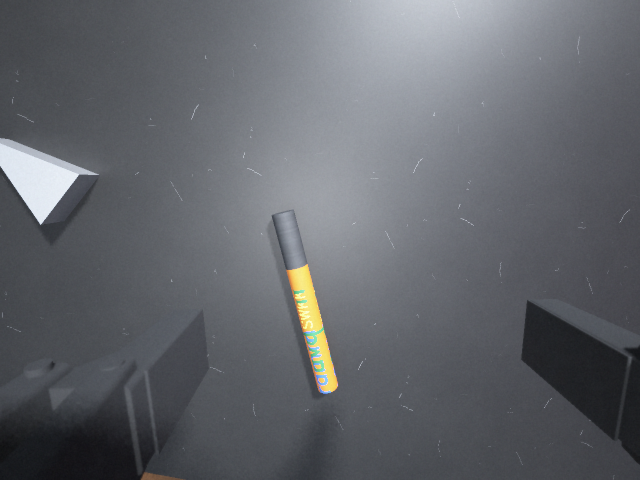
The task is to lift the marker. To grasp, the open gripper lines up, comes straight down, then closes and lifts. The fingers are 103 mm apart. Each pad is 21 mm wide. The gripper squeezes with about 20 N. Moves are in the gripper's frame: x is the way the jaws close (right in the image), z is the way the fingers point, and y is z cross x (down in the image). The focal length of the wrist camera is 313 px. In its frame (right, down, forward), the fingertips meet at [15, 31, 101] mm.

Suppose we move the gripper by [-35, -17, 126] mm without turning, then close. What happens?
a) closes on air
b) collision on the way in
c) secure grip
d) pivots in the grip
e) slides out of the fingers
c

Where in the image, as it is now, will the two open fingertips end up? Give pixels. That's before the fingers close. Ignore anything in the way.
[216, 230] and [361, 226]

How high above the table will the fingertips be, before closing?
8 mm

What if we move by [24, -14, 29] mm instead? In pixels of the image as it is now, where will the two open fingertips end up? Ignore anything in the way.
[287, 269] and [539, 262]

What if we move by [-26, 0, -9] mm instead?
[107, 357] and [457, 347]

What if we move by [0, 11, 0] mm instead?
[209, 370] and [520, 361]

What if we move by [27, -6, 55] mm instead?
[298, 270] and [507, 264]
